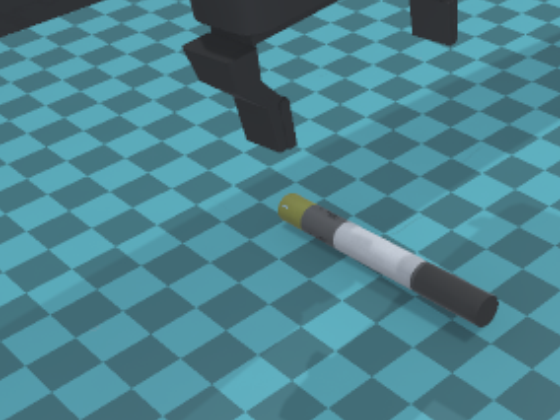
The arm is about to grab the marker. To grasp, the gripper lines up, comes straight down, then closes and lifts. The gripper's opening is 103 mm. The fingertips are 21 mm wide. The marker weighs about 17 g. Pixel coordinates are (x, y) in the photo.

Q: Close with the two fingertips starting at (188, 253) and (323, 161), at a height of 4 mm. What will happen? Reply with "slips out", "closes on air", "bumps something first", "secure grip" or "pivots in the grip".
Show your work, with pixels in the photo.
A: Way in: clear.
Between the pads: nothing. They close 9 mm to the side of it.
Answer: closes on air
